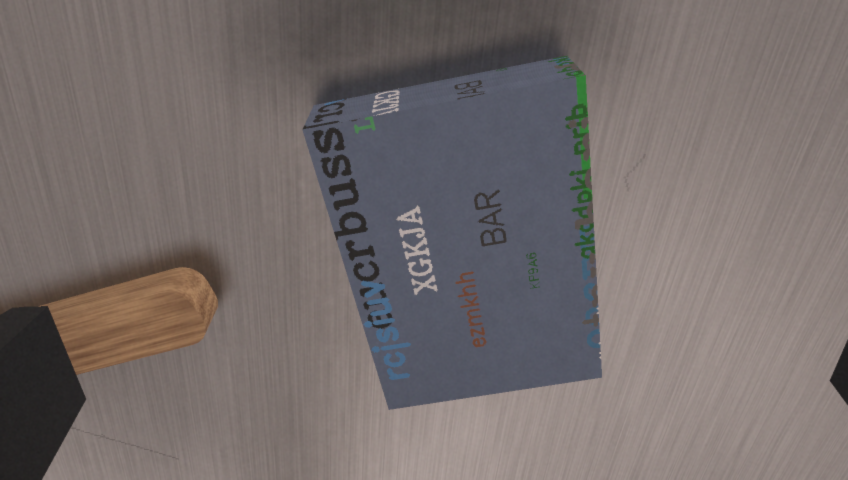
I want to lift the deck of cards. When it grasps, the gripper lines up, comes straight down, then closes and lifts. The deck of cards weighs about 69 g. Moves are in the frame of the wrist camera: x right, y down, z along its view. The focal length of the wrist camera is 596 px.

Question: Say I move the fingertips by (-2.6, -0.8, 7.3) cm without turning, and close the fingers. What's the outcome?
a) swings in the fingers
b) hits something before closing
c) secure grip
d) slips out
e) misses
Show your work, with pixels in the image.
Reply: Open fingertips: (135, 267) and (547, 258)
Their height above the table: 0.8 cm
Way in: a finger hits the deck of cards at (569, 303).
Answer: b
